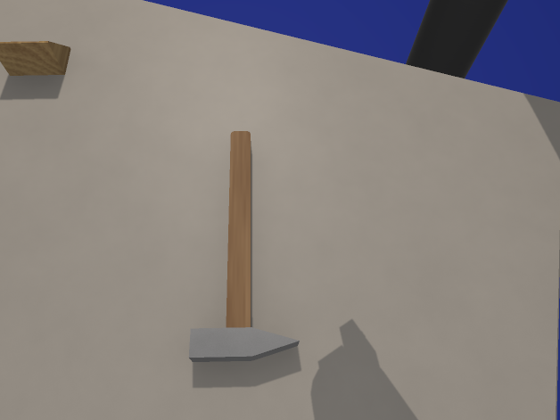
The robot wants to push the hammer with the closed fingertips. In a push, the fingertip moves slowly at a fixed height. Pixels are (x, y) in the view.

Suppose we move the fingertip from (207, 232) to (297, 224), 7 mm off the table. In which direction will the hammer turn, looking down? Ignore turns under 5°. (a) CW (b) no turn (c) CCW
a
